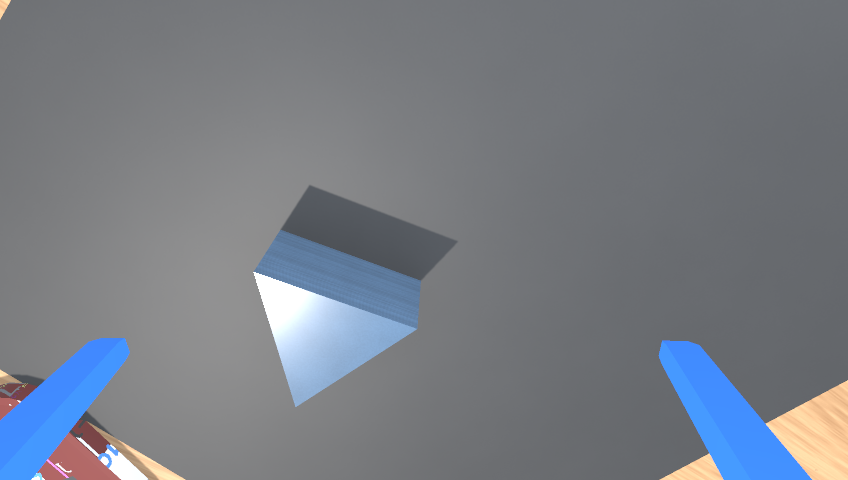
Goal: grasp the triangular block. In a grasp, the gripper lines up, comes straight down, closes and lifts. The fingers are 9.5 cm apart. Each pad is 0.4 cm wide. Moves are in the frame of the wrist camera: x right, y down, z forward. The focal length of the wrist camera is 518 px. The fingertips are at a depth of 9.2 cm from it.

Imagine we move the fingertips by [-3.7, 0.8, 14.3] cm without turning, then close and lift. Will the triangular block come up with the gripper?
Yes.
